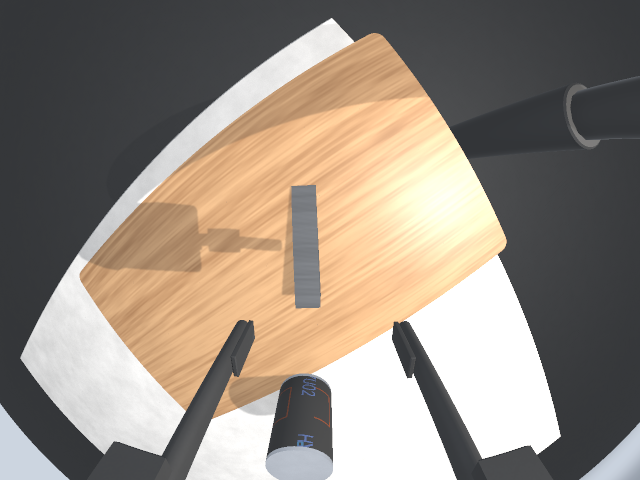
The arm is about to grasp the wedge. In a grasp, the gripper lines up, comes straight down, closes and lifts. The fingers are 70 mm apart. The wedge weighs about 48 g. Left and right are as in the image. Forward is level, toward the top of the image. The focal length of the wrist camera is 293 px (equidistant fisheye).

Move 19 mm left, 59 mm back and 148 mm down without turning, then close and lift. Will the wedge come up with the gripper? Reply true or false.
false

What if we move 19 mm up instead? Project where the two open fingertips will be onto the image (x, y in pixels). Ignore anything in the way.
[245, 349] and [401, 350]

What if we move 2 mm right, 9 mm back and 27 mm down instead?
[267, 320] and [384, 321]

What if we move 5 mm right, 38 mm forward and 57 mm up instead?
[217, 309] and [459, 309]

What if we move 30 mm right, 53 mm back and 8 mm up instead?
[313, 415] and [433, 409]
